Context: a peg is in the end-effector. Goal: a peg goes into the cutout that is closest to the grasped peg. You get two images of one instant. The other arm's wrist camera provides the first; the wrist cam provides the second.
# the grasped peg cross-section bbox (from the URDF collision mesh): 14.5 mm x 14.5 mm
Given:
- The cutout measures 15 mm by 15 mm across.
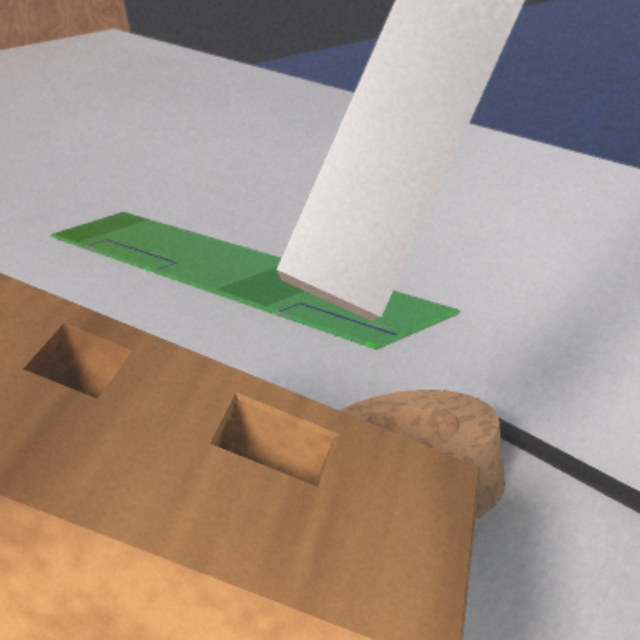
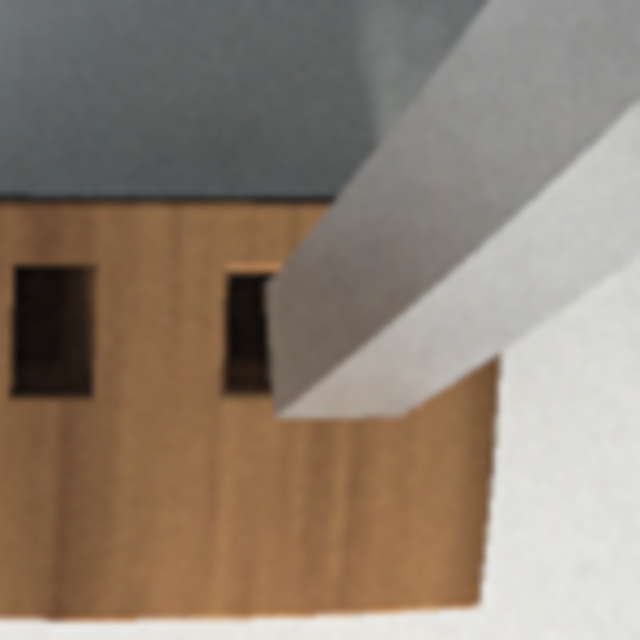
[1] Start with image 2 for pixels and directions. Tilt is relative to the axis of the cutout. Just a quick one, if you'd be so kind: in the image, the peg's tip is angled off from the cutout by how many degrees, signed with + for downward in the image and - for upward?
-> +21°

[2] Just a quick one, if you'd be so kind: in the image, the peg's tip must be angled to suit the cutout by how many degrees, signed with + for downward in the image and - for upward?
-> -21°

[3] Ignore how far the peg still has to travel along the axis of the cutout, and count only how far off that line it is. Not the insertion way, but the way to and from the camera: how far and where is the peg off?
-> 0.8 mm too close to the camera
